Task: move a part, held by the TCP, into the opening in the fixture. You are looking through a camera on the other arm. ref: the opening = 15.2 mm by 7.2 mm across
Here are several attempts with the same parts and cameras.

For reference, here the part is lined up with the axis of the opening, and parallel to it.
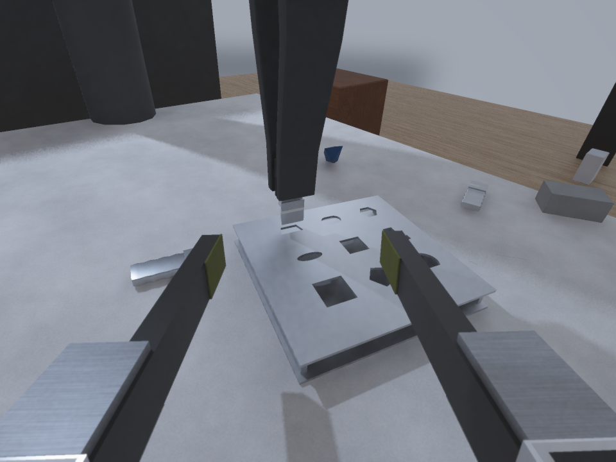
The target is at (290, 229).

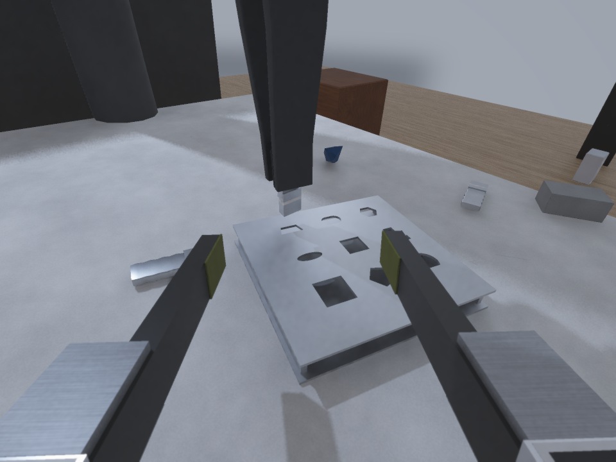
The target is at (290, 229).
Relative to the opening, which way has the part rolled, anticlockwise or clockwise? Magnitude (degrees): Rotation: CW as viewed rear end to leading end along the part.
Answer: Anticlockwise, 19.9 degrees
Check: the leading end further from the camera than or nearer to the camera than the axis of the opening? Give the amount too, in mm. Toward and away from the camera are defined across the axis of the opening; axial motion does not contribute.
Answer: Further, 6.0 mm
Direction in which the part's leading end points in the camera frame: [-0.01, 0.86, 0.51]
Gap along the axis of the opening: 9.4 mm

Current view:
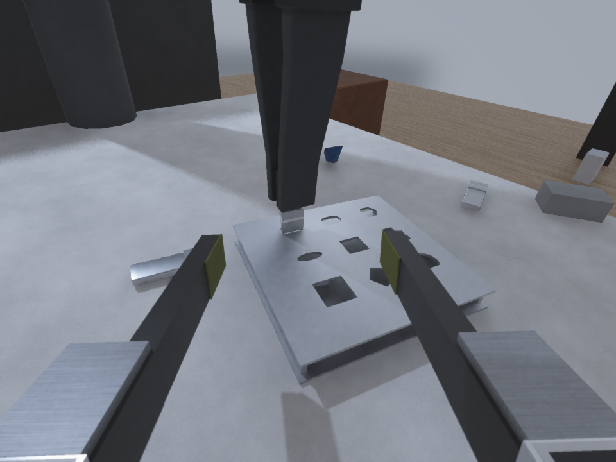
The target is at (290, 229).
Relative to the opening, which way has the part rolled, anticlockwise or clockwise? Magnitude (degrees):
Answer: 0.0 degrees
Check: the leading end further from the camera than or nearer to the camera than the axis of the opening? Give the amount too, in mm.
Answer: 0.0 mm
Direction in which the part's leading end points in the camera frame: [-0.04, 0.82, 0.57]
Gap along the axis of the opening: 0.2 mm

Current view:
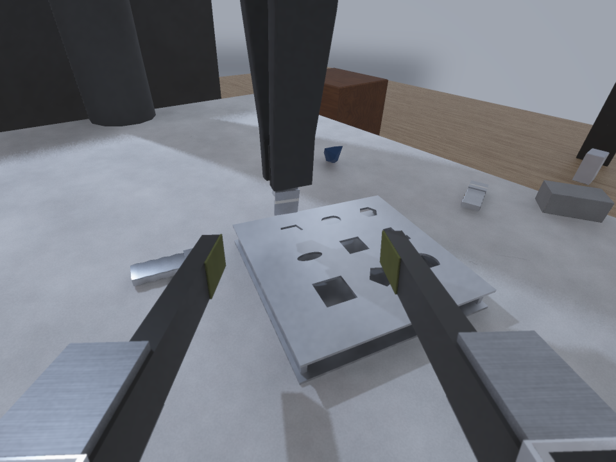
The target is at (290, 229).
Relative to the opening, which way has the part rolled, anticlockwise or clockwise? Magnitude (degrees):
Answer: Clockwise, 0.6 degrees
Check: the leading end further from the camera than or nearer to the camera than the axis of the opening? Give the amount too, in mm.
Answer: Nearer, 5.8 mm
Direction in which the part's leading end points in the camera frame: [-0.10, 0.80, 0.59]
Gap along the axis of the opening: 17.1 mm

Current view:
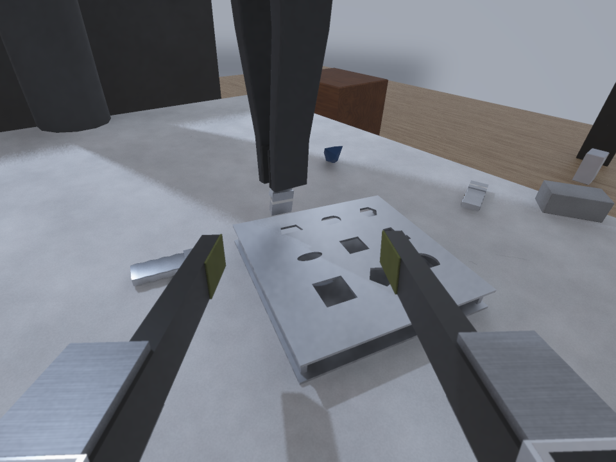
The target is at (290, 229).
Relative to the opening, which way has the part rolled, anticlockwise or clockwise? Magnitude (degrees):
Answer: Anticlockwise, 9.0 degrees
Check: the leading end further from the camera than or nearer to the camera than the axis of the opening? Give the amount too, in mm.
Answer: Further, 7.8 mm
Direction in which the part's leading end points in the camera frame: [-0.13, 0.84, 0.53]
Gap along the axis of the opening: 8.4 mm

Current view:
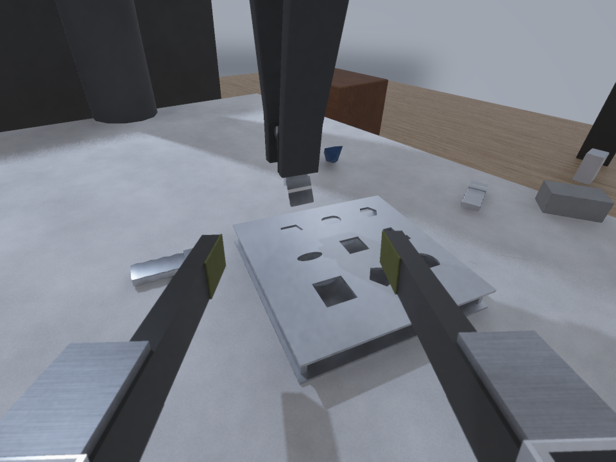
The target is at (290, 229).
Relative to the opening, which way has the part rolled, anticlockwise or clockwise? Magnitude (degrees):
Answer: 0.0 degrees
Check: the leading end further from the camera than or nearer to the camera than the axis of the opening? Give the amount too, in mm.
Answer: Nearer, 6.5 mm
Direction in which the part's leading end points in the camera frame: [0.16, 0.97, 0.20]
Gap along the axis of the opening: 22.4 mm

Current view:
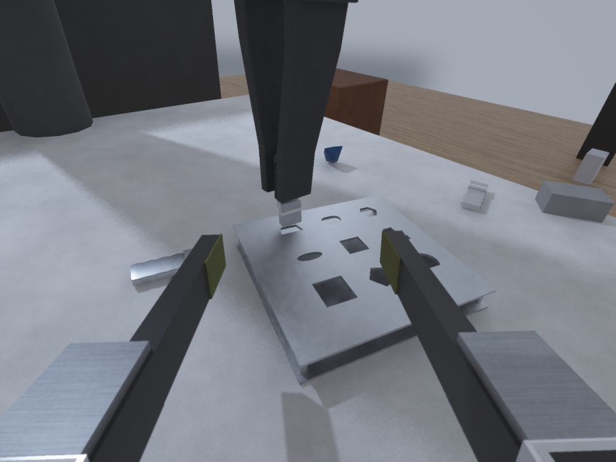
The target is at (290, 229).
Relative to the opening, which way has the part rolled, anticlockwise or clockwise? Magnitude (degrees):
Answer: Anticlockwise, 12.8 degrees
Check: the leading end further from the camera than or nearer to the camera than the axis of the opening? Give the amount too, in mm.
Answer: Further, 2.5 mm
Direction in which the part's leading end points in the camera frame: [0.02, 0.90, 0.44]
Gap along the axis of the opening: 3.0 mm

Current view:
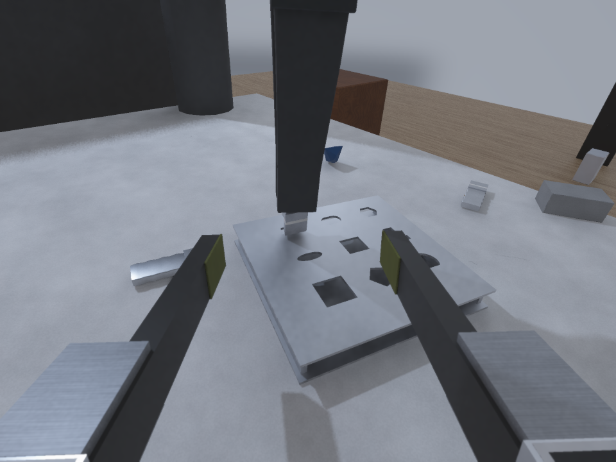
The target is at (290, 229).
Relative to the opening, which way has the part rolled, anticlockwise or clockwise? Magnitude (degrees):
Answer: Anticlockwise, 1.6 degrees
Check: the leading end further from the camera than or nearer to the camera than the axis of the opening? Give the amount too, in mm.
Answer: Nearer, 4.2 mm
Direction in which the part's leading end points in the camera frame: [-0.07, 0.81, 0.58]
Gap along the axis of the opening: 1.8 mm
